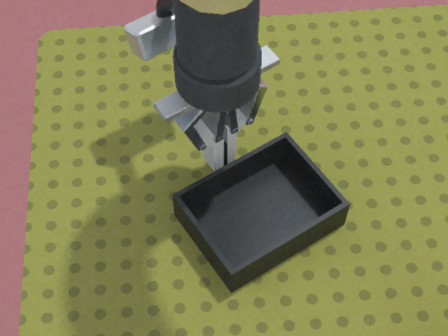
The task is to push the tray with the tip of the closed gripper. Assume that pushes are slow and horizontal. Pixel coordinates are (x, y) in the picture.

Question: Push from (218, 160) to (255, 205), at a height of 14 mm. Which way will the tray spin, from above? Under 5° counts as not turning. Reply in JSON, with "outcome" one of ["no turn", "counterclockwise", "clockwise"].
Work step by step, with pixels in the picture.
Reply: In the picture, it goes mostly down.
The center of mass is at (259, 212).
The push's line passes through the center of mass.
Pushing down, through the center of mass, slides it with almost no turn.
Answer: {"outcome": "no turn"}
